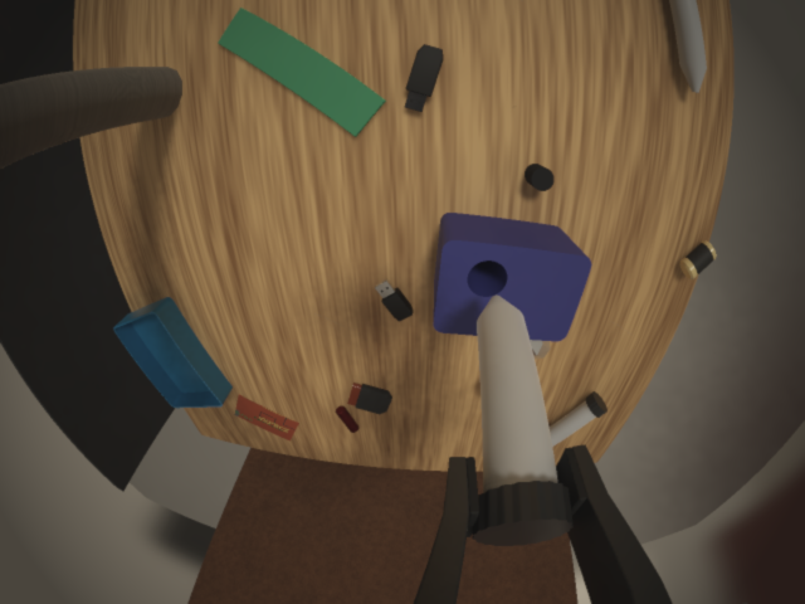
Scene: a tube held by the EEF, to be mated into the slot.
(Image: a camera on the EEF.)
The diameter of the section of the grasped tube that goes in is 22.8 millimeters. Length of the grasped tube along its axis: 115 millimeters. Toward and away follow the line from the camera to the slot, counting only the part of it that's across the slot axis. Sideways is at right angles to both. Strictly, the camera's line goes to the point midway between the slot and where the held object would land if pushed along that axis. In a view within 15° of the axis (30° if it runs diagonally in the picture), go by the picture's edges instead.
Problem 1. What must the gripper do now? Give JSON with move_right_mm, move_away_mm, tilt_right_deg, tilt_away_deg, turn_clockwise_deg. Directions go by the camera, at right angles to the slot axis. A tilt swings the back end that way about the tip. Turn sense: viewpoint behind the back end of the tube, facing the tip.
{"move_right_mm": -1.4, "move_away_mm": 4.0, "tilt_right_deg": 3, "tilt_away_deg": -1, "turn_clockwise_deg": 0}
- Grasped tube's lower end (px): (496, 299)
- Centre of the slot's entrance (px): (487, 279)
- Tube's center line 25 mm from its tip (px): (501, 330)
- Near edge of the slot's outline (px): (482, 261)
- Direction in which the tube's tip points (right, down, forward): [0.14, -0.56, 0.82]
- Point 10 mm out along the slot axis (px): (489, 287)
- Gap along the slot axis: 30.6 mm
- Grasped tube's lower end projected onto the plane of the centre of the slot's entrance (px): (488, 272)
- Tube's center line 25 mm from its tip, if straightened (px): (504, 329)
